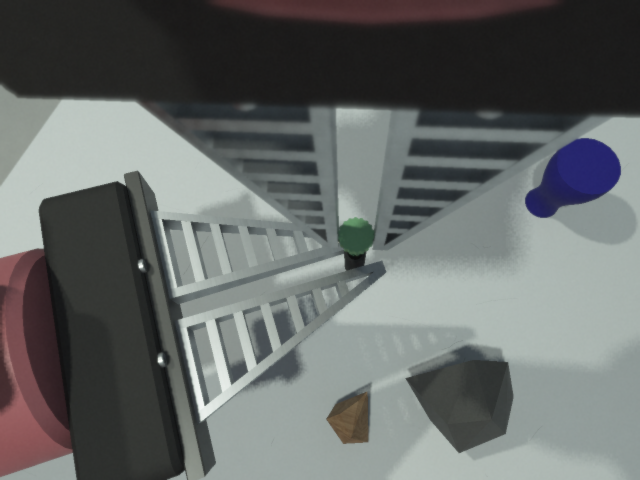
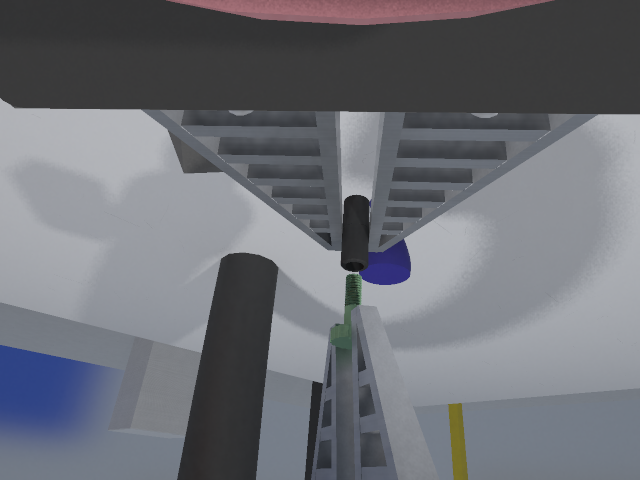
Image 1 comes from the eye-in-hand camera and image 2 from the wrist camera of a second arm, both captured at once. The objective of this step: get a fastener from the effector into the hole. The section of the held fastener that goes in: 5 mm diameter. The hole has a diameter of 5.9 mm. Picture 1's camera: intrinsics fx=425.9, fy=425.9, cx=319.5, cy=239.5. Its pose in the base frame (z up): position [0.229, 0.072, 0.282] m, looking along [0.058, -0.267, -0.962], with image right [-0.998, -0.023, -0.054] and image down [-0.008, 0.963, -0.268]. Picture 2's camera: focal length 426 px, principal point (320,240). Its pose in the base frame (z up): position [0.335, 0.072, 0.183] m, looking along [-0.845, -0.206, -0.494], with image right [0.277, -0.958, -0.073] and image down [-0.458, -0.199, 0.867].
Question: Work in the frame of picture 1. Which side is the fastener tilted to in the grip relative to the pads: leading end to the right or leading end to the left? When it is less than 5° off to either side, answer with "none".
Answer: none
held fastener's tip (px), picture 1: (355,249)
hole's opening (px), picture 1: (355,252)
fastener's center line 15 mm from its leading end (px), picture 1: (355,239)
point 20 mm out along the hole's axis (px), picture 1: (355,237)
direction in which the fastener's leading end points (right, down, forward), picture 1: [0.07, 0.27, 0.96]
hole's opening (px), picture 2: (354,266)
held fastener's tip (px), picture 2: (354,276)
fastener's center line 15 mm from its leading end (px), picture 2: (352,324)
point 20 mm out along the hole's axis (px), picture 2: (352,329)
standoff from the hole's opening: 0.0036 m
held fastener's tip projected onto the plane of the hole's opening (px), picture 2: (354,266)
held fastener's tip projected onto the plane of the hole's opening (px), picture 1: (355,252)
